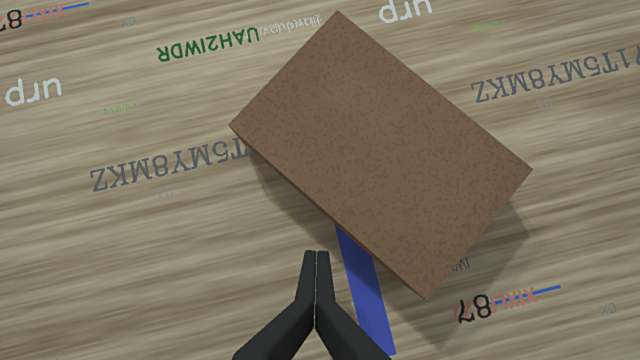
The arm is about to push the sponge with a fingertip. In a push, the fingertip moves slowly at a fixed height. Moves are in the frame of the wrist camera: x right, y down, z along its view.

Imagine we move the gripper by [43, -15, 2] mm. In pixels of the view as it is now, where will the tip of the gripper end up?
[428, 225]

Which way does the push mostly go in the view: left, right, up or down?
right

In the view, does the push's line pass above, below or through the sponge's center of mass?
Below it

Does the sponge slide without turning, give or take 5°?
No.

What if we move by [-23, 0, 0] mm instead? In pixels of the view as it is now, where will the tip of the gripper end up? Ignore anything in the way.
[255, 265]
